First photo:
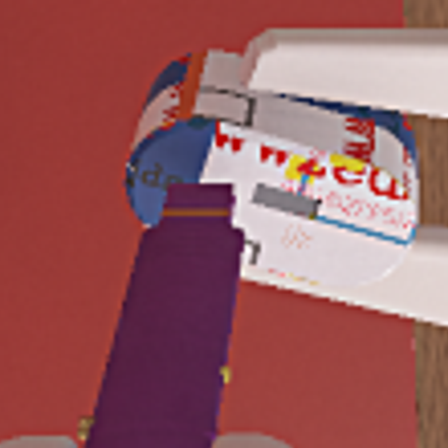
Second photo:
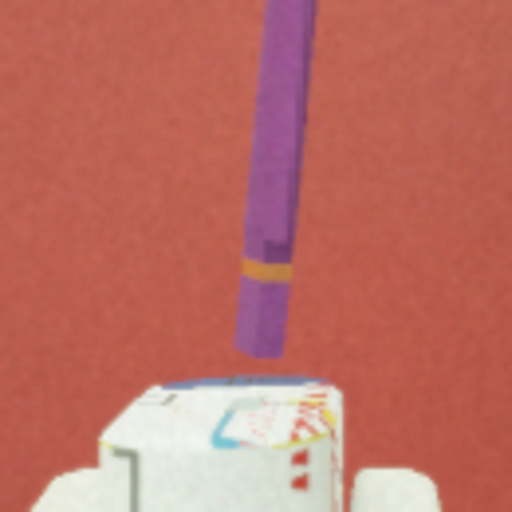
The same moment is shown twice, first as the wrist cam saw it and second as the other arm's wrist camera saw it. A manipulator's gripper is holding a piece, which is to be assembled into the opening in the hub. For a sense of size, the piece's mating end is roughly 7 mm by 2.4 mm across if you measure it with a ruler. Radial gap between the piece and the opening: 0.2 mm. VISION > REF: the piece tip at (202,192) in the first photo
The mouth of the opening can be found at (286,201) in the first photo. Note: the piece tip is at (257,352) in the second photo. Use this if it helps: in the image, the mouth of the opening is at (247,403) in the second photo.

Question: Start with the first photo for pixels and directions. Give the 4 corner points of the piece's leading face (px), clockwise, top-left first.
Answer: (169,182), (234,181), (235,202), (170,203)
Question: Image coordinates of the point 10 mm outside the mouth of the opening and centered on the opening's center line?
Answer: (279,256)
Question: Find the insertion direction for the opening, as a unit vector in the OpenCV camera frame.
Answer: [0.02, -0.40, 0.92]
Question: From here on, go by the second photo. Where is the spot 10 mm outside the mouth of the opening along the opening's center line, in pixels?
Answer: (246,271)
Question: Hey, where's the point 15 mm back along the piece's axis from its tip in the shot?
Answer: (275,170)
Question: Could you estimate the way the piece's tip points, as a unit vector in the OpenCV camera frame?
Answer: [-0.08, 0.99, -0.13]
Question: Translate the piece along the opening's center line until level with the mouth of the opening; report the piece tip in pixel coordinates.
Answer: (258,387)
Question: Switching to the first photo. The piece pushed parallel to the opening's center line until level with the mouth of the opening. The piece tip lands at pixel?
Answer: (205,178)
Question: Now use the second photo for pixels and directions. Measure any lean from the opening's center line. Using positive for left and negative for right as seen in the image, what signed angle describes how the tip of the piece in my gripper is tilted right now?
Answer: 5.9°
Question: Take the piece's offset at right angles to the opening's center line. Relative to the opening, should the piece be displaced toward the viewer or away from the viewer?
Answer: Toward the viewer
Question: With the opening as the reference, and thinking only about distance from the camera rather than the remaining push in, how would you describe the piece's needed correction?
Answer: Closer to the camera
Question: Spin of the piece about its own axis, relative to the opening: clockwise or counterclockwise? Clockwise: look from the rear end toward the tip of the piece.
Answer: counterclockwise
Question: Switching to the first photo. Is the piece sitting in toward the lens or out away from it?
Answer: in
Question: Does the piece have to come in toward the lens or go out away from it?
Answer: out
